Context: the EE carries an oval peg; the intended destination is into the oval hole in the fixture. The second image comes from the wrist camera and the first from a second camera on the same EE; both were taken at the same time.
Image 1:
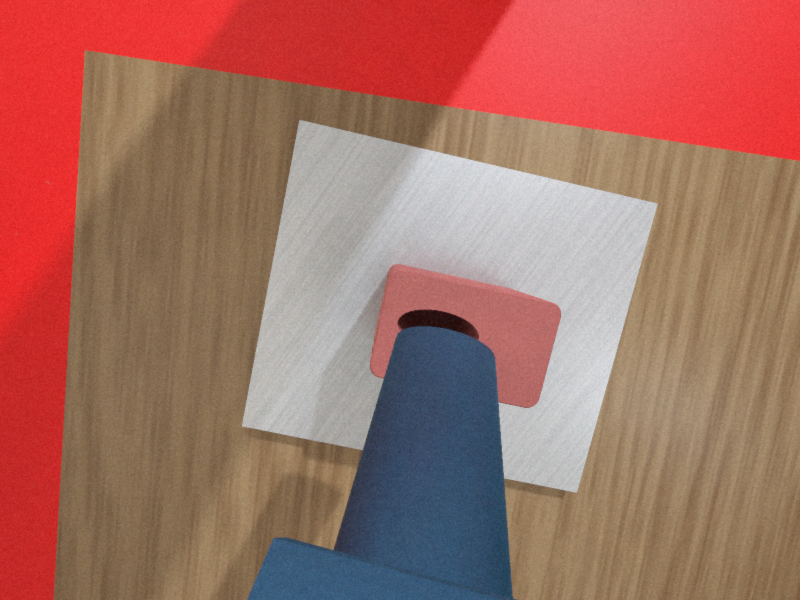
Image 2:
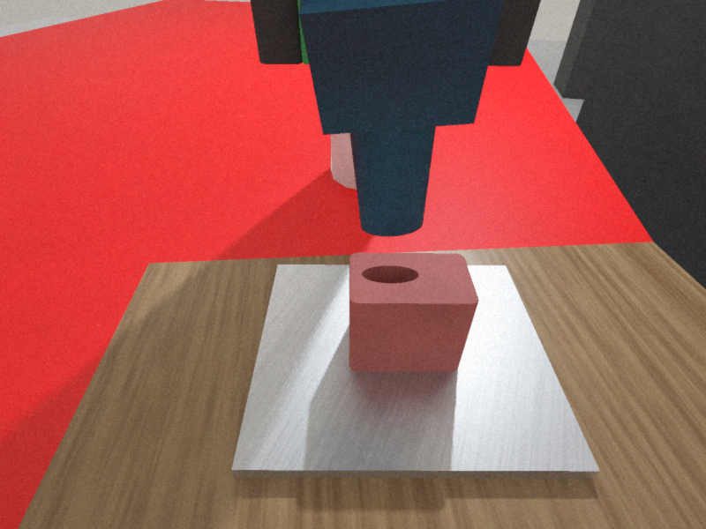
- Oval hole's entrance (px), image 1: (438, 330)
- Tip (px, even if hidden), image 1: (445, 346)
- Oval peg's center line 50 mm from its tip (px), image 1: (427, 518)
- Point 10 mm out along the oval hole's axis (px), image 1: (442, 336)
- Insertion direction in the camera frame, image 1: [-0.02, -0.12, 0.99]
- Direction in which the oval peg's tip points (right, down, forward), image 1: [0.15, -0.45, 0.88]
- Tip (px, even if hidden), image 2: (391, 226)
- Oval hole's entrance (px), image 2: (390, 274)
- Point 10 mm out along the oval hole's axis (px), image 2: (391, 257)
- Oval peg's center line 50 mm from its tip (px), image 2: (392, 137)
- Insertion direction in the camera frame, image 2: [-0.01, 0.76, 0.64]
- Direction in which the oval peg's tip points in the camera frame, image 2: [0.08, 0.46, 0.88]
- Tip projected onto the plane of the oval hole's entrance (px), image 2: (387, 273)
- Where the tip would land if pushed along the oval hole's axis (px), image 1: (434, 328)

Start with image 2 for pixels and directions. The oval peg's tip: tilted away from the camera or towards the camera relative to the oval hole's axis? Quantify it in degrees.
Away, 23°

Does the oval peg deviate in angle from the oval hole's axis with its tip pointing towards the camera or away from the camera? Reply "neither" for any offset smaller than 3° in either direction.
Away

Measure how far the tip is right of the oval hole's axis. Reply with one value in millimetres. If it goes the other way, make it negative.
-1.3

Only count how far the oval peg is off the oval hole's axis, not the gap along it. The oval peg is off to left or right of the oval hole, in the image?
Left

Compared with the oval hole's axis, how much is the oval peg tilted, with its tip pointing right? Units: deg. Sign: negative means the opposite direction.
2

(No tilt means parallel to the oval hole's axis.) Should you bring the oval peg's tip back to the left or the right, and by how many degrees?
The left, 2°

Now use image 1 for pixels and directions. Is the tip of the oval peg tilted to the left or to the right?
The tip is tilted to the right.
